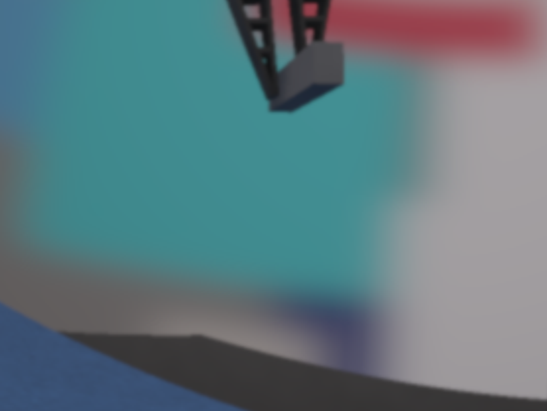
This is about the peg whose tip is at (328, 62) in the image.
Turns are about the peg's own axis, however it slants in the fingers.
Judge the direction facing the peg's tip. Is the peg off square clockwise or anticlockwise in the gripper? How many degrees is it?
Clockwise, 6.0 degrees
